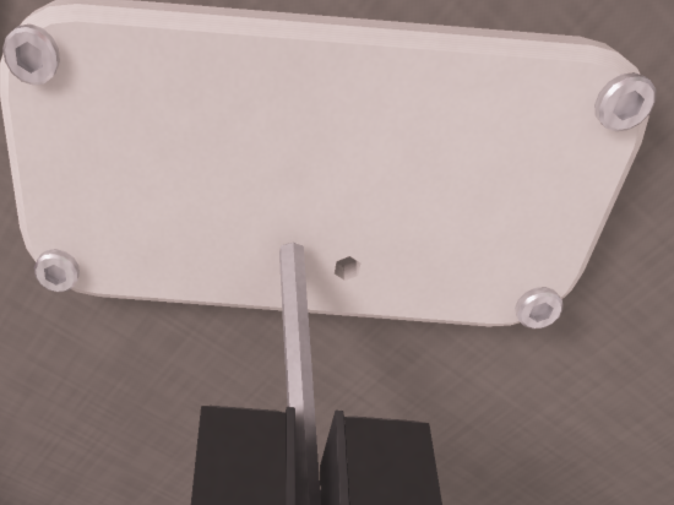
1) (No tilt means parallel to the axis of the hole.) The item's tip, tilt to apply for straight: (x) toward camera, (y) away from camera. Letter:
y
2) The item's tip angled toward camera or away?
toward
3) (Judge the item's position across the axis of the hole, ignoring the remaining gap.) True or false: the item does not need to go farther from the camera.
False
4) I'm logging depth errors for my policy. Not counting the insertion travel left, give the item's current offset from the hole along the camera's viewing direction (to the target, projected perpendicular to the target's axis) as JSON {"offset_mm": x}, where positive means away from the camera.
{"offset_mm": -5.1}
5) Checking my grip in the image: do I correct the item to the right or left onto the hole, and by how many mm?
Right, 7.8 mm
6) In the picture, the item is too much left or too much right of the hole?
Too much left
